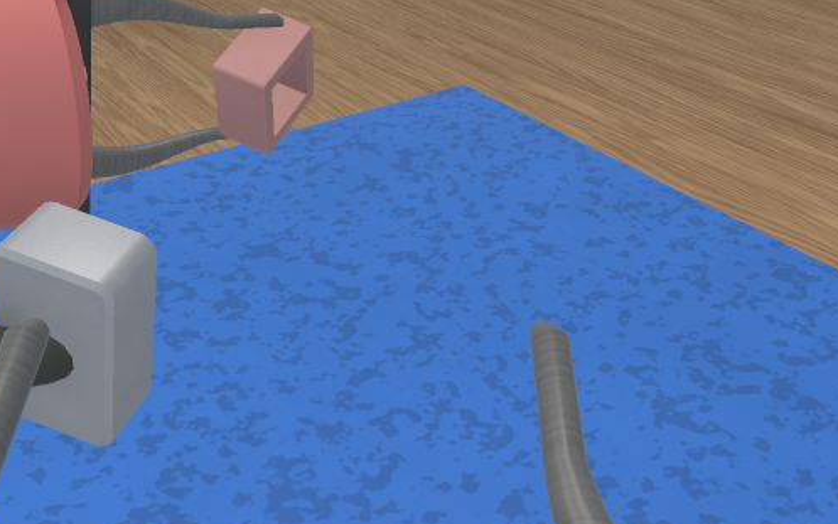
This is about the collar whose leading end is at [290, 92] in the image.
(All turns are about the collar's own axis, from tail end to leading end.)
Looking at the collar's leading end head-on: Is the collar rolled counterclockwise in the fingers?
Yes

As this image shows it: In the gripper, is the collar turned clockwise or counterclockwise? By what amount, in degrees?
Counterclockwise, 18.0 degrees

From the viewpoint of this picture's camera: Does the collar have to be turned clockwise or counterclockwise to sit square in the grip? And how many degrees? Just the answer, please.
Clockwise, 18.0 degrees

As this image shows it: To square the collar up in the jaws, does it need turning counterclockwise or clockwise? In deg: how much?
Clockwise, 18.0 degrees
